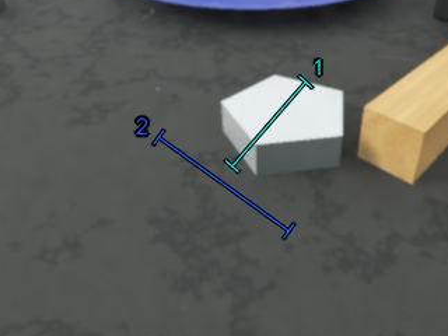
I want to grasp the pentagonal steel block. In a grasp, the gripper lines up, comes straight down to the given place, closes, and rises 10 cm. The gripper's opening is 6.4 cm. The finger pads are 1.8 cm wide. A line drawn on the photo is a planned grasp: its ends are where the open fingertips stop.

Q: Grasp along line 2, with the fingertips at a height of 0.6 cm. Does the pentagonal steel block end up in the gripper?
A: No.
